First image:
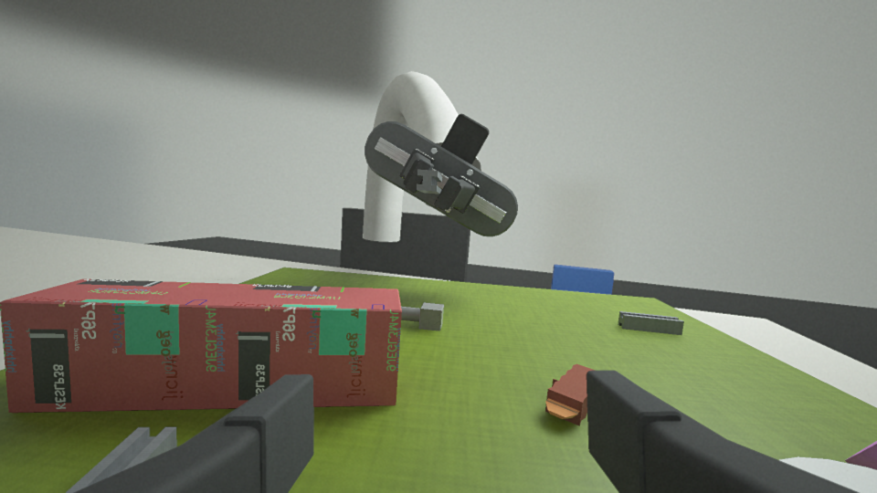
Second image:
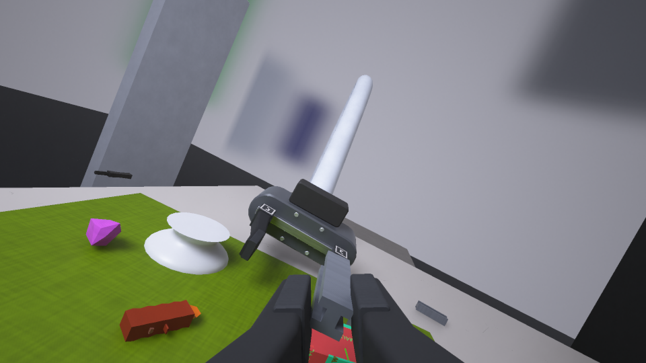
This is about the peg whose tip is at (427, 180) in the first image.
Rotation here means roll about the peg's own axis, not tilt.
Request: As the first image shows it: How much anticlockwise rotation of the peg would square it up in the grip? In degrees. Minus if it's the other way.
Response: -26
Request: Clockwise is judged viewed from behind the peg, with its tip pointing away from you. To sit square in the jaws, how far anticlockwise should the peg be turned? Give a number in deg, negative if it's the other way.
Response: 26
